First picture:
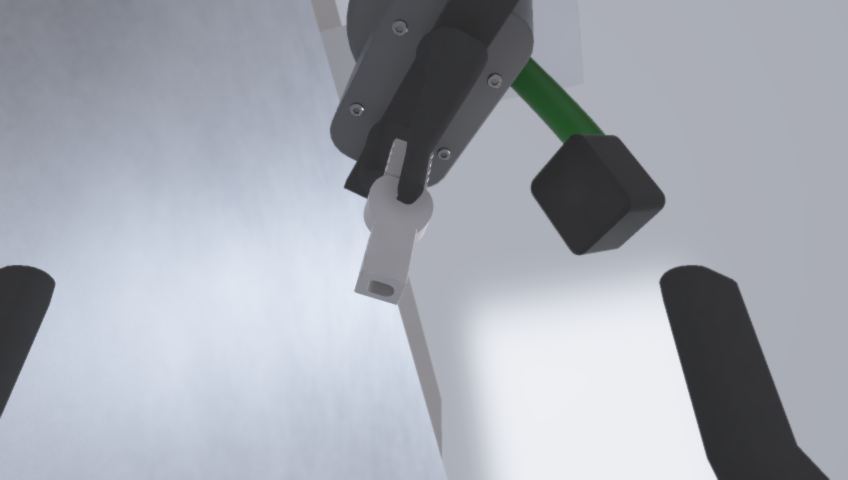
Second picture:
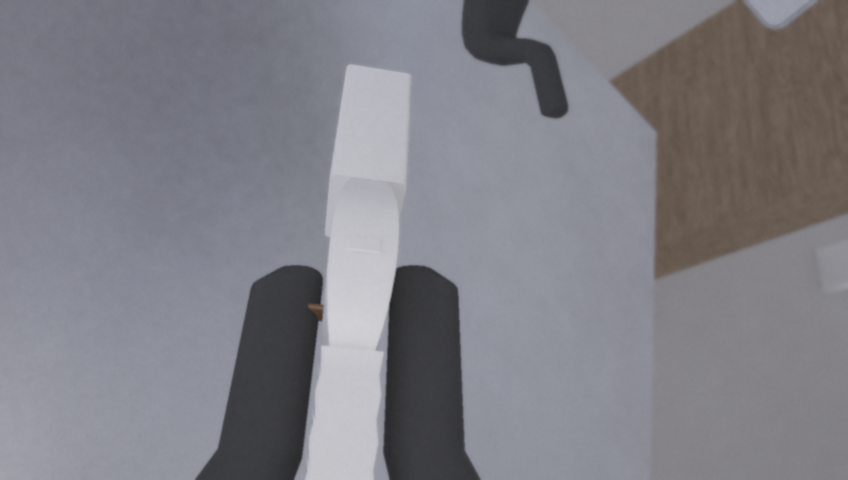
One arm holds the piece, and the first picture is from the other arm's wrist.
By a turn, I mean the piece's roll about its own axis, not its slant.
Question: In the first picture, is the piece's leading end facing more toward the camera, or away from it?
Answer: Toward
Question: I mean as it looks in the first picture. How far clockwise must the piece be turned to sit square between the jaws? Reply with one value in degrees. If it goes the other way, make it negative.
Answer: 10
